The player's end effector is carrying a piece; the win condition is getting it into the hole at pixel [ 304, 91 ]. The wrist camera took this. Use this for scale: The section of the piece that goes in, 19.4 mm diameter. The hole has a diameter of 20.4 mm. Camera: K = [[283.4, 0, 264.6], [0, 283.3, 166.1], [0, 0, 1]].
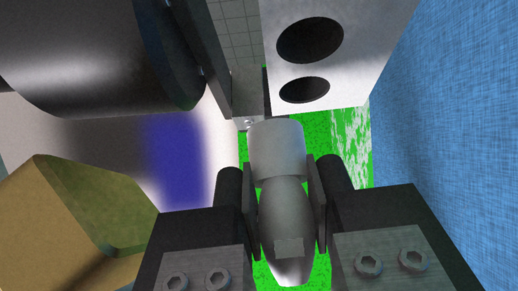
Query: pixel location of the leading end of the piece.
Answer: (274, 129)
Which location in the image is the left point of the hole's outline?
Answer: (280, 94)
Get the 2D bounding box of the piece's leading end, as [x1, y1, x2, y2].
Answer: [247, 117, 300, 139]
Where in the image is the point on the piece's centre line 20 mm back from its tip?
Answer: (281, 186)
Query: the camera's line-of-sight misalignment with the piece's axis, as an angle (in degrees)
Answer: 67
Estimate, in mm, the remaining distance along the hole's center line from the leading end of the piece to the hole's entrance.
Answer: 24 mm
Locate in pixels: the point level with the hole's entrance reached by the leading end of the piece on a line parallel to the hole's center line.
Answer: (267, 68)
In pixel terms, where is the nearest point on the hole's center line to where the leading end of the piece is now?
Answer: (311, 144)
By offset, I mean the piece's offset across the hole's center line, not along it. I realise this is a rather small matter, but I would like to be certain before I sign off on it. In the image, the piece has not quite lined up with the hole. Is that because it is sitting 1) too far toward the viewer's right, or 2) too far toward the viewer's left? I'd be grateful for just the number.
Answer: 2
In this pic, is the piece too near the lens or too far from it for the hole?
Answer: Too near
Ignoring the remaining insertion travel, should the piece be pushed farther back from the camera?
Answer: Yes.
